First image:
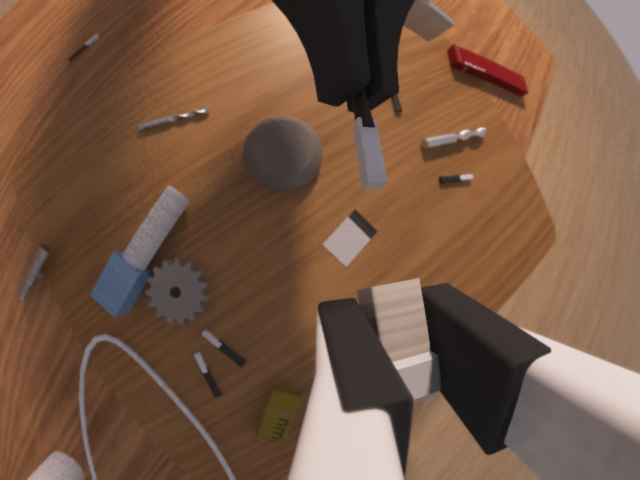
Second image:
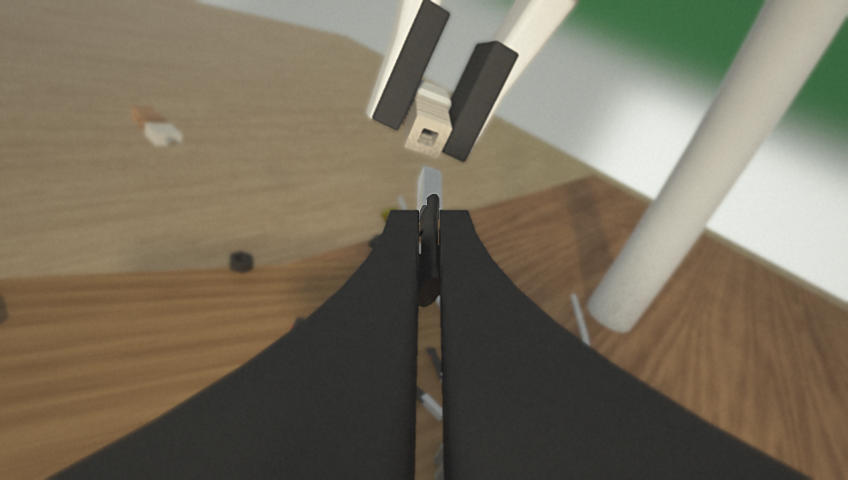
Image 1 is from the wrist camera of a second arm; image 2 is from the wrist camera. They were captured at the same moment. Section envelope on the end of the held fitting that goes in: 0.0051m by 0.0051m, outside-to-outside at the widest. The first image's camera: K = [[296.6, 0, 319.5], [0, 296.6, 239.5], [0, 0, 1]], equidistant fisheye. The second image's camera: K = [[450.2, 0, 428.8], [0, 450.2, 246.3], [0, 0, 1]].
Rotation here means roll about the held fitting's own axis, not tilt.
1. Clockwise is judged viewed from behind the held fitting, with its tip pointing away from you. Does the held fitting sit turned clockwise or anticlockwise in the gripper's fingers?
clockwise

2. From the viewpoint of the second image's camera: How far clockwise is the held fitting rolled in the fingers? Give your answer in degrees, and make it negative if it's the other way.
21
